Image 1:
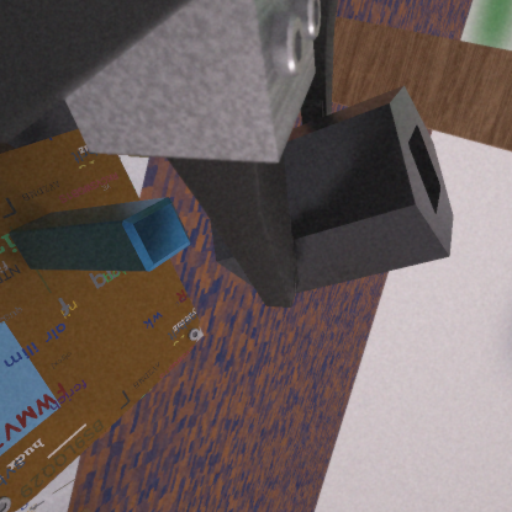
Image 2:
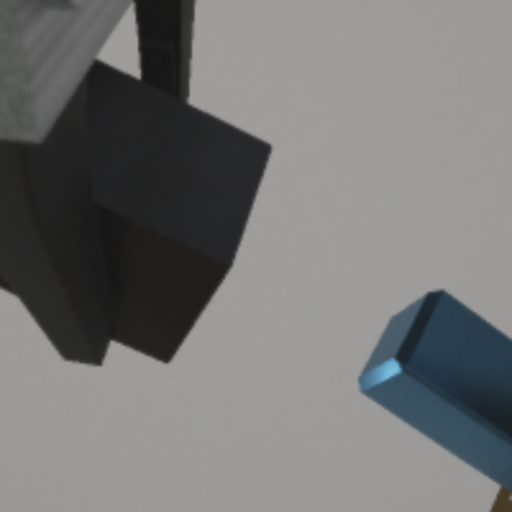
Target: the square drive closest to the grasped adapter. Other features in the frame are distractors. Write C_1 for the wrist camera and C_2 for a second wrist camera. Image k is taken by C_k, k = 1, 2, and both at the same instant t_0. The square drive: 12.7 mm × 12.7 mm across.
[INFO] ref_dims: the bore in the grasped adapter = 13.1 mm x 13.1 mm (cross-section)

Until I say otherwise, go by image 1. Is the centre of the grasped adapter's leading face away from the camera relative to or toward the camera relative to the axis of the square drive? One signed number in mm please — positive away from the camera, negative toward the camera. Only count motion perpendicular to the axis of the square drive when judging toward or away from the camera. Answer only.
4.2

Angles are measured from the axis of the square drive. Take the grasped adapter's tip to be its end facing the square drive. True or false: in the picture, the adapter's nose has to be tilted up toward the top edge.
True

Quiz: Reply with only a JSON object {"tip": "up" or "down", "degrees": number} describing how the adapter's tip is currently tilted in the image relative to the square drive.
{"tip": "down", "degrees": 11.6}

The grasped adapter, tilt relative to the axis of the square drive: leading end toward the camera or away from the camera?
toward

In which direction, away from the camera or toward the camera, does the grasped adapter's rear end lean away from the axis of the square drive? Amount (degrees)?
11.2° away
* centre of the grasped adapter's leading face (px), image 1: [256, 220]
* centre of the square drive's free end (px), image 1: [162, 233]
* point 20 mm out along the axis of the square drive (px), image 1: [223, 229]
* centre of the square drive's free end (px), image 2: [392, 336]
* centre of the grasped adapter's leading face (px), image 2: [211, 248]
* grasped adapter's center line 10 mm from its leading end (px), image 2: [137, 213]
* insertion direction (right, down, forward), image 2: [0.81, 0.58, -0.07]
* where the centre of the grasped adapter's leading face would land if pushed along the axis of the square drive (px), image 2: [376, 364]
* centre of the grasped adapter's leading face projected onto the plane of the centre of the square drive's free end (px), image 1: [178, 226]

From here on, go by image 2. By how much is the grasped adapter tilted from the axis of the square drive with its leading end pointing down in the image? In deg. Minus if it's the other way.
-10.4

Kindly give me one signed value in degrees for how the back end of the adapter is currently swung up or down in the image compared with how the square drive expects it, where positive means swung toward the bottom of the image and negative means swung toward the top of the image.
+10.4°
